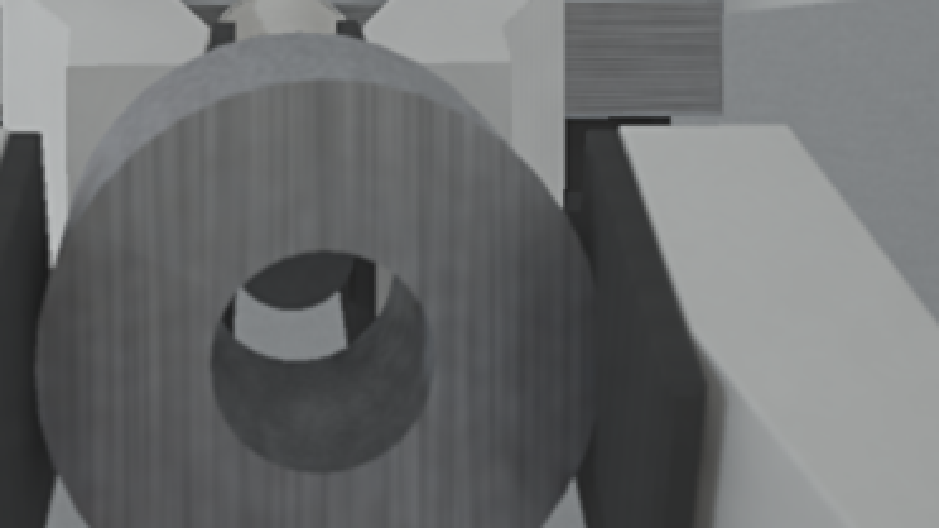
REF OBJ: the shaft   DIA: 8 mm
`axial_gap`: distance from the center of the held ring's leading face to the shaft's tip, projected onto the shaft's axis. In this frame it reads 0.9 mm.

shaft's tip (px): (291,248)
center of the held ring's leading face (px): (299,267)
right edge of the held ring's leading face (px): (532,249)
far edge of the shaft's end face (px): (295,310)
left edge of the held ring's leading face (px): (61,286)
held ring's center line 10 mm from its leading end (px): (312,319)
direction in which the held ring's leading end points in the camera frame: [-0.07, -0.05, 1.00]
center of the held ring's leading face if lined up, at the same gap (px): (292,252)
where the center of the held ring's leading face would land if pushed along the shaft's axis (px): (299,263)
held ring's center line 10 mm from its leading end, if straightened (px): (302,319)
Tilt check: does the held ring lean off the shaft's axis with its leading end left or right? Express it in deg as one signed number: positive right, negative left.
-3
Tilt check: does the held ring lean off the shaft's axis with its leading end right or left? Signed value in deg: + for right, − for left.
-3
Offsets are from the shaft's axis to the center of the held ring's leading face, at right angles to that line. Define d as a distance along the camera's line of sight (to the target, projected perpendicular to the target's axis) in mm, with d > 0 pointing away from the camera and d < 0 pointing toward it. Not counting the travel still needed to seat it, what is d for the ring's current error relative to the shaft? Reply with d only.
1
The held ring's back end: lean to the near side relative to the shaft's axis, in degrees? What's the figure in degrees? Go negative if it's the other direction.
0
